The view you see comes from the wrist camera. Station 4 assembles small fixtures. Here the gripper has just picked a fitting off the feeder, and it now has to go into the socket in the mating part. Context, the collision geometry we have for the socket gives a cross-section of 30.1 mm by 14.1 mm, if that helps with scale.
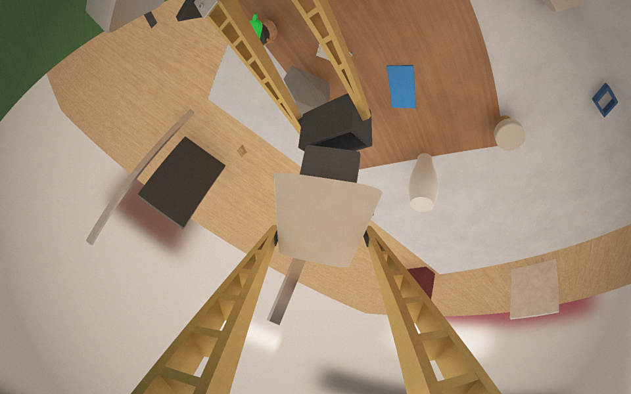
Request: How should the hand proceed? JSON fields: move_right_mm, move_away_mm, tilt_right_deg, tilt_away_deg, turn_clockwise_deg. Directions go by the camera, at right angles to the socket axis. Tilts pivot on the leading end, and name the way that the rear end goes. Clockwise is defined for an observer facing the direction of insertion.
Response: {"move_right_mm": 0.0, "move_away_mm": 2.7, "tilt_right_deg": 6, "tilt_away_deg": -9, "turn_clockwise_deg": -32}
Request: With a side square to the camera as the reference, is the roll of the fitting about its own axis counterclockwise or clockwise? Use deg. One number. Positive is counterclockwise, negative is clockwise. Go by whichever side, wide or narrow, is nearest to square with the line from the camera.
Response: 9
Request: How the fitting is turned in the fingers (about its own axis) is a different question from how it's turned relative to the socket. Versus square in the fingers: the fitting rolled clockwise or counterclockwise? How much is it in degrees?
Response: Counterclockwise, 9 degrees
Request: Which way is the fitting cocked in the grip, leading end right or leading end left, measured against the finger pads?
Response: Right
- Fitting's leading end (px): [334, 151]
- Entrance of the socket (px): [334, 147]
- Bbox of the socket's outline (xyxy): [304, 132, 365, 158]
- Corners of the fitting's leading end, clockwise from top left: [307, 144], [359, 151], [359, 158], [311, 152]
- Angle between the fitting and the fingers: 65 degrees
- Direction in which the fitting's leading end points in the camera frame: [0.19, -0.97, 0.12]
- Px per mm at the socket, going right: 1.9
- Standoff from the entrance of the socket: 4.3 mm
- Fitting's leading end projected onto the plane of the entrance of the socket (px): [334, 144]
